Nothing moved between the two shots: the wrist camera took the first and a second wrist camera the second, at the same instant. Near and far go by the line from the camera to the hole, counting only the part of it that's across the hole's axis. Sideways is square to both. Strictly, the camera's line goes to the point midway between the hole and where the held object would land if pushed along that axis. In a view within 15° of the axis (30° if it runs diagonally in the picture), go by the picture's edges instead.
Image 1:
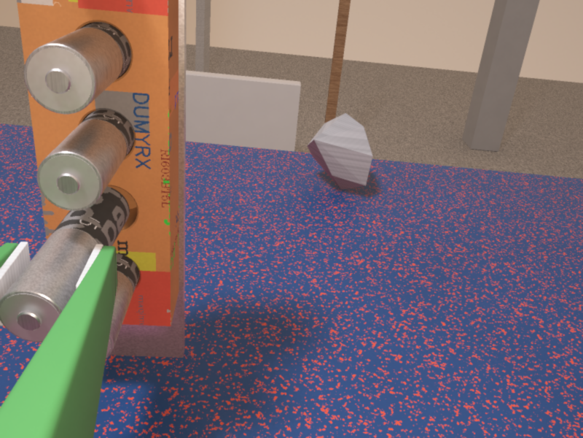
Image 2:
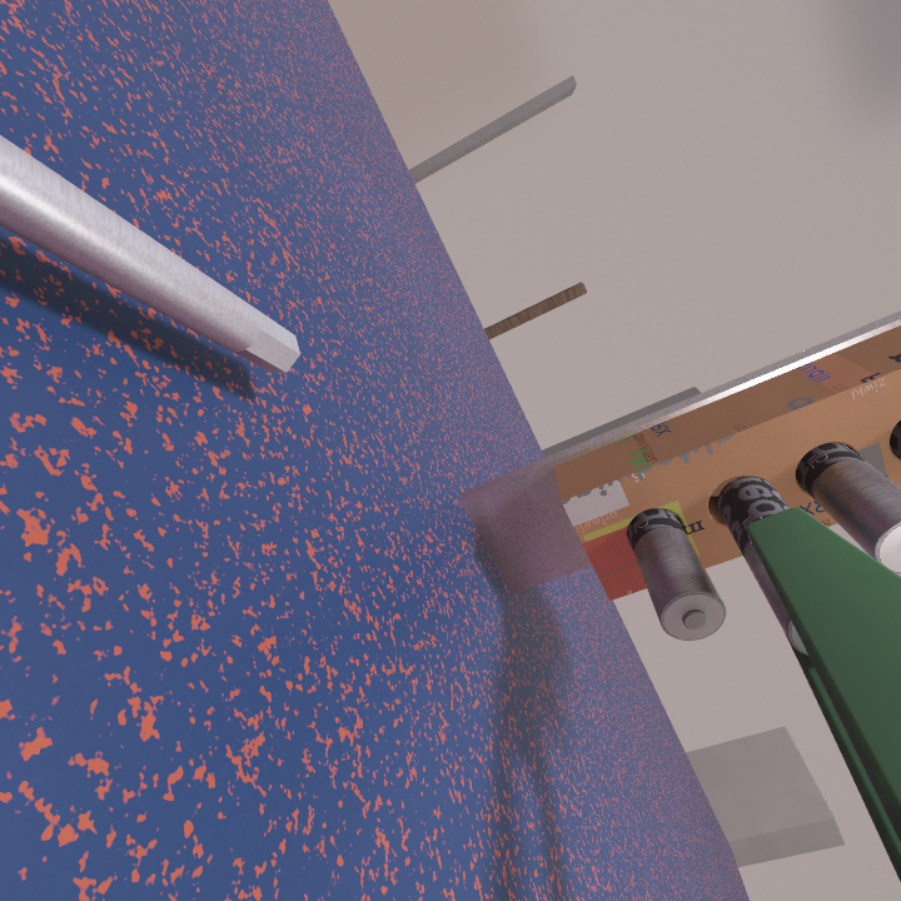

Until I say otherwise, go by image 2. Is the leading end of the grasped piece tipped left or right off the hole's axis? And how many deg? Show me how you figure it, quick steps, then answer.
Leading end at (746, 500)
10 mm back along its center line: (758, 519)
If it were straight, that would be at (762, 521)
The difference has a component of 2.0 px left
At about 4.36 px/mm, that's 2.0 / 4.36 = 0.5 mm
Its rear end leans asin(0.5 / 10) = 3° that way, so its leading end points right
Answer: 3° right
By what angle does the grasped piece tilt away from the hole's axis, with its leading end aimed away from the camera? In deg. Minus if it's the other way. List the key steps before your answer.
If it were straight, the grasped piece would be seen about 37° from end-on
It's seen about 32° from end-on
Its rear end leans 37 - 32 = 5° closer to the camera, so its leading end points farther from the camera
Answer: 5
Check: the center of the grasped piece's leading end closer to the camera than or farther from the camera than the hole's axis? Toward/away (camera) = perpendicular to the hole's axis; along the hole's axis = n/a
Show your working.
Image 2: leading end at (746, 500), hole at (738, 502)
Image 1: leading end at (105, 206), hole at (111, 209)
Let g be the gap along the axis, d the offset away from image 2's camera, and s the offset to the right in image 2
s ≈ 1.9 mm
In image 2 it looks 0.5 mm out along the axis: 0.6 g + 0.8 d - 0.01 s = 0.5
In image 1 it looks 0.0 mm out along the axis: 0.48 g - 0.59 d - 0.65 s = 0.0
Solving: g = 1.8 mm, d = -0.7 mm
Answer: closer
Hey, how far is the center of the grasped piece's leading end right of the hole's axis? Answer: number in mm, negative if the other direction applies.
1.9
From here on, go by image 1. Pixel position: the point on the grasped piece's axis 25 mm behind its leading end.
(73, 253)
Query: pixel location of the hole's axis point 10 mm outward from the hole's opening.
(102, 225)
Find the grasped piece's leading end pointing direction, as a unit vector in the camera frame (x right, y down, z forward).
[0.02, -0.50, 0.86]
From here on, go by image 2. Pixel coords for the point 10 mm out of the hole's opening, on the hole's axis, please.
(753, 523)
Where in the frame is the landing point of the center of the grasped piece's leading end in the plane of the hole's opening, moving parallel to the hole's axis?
(743, 496)
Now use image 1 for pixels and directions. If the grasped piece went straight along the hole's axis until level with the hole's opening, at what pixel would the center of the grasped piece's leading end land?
(106, 204)
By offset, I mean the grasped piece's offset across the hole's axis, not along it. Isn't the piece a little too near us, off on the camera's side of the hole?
Yes
